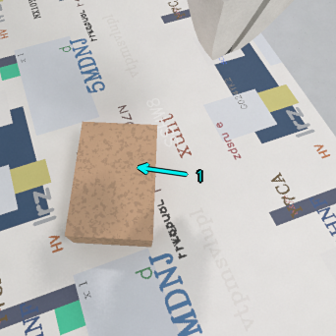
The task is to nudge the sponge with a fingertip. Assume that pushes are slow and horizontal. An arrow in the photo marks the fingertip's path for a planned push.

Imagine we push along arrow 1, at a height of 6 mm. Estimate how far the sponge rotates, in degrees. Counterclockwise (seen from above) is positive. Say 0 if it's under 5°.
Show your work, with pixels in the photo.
The push goes from (185, 174) to (139, 167).
In the photo, it goes mostly left.
The center of mass is at (116, 182).
The push's line passes above the center of mass.
Pushing left, above the center of mass, turns it counterclockwise.
Answer: 26
